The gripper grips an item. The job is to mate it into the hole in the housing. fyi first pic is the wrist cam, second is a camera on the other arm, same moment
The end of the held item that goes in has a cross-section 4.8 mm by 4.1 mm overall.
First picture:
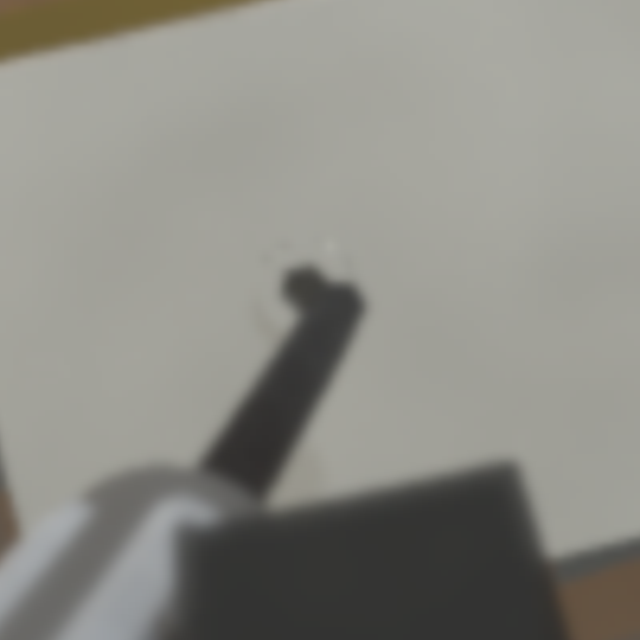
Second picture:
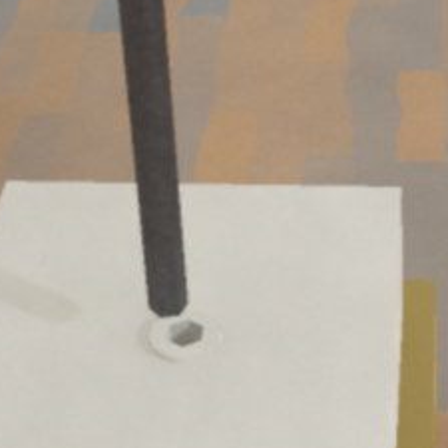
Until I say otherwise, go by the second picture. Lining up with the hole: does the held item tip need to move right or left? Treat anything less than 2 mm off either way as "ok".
ok

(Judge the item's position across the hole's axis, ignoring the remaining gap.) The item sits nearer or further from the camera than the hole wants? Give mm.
Nearer, 3 mm.

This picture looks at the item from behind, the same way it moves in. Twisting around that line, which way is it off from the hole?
Clockwise.

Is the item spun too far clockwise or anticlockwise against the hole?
clockwise
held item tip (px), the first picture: (340, 305)
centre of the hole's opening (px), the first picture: (306, 289)
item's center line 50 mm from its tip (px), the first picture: (251, 451)
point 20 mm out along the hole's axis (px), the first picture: (283, 337)
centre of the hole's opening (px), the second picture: (185, 333)
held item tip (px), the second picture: (168, 307)
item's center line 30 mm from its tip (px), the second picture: (149, 91)
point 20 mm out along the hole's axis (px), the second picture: (169, 204)
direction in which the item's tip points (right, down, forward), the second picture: [0.02, 0.83, 0.56]
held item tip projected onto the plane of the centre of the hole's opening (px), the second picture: (174, 352)
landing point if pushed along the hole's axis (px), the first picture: (346, 289)
